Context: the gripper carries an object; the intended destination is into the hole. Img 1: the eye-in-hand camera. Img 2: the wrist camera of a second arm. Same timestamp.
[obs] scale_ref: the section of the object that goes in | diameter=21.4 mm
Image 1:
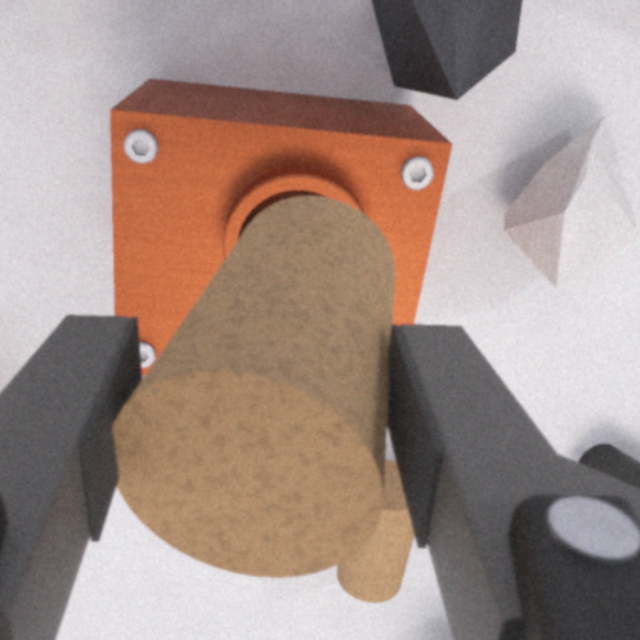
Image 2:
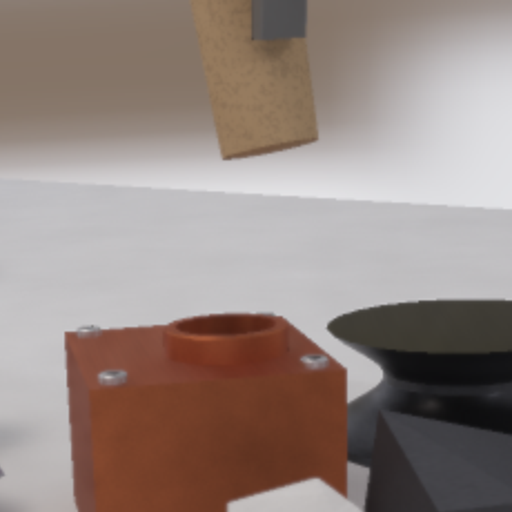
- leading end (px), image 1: (314, 273)
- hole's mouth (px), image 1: (297, 249)
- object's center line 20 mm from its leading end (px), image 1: (283, 363)
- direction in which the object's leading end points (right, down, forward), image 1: [0.20, -0.55, 0.81]
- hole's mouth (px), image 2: (225, 324)
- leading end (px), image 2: (270, 149)
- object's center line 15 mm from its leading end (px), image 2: (258, 76)
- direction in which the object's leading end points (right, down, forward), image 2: [0.19, 0.97, 0.14]
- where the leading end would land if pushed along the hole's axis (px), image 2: (272, 321)
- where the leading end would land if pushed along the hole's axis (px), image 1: (303, 193)
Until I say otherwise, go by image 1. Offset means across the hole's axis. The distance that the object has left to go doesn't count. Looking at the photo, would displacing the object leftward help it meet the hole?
Yes
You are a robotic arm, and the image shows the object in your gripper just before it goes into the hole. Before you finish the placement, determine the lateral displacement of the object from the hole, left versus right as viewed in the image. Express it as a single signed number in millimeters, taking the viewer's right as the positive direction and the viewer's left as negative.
+2.1 mm
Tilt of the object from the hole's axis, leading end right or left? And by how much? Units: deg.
right, 12.3 degrees
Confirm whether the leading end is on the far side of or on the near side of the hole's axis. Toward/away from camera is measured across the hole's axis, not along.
near side
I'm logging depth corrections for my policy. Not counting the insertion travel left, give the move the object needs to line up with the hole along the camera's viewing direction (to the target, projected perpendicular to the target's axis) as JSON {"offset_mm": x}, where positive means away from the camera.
{"offset_mm": 10.1}
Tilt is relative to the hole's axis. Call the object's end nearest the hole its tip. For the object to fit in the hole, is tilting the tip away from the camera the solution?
Yes
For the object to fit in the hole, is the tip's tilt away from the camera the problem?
No
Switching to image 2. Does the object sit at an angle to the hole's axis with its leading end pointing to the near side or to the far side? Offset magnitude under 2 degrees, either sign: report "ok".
near side
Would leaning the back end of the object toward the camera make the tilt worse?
No
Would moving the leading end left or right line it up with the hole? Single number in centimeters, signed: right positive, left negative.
-1.01
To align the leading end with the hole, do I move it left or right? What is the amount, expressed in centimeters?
left, 1.01 cm
